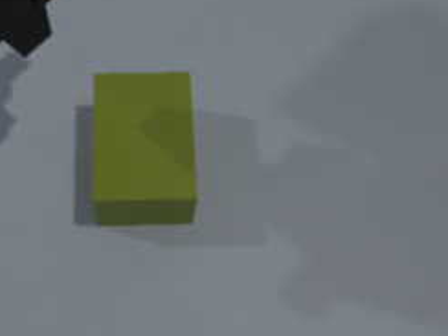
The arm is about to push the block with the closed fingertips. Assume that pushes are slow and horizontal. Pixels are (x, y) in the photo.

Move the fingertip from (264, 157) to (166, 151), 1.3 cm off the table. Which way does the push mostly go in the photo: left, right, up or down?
left

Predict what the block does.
It slides along with almost no turn.
